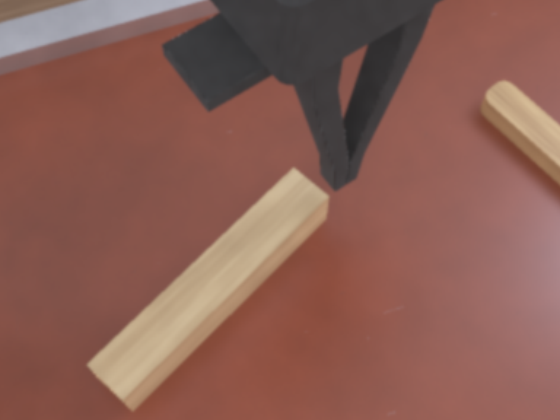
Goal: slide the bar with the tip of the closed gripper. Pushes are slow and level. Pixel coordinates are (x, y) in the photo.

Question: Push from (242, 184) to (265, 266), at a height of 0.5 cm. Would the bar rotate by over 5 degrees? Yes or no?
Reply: Yes
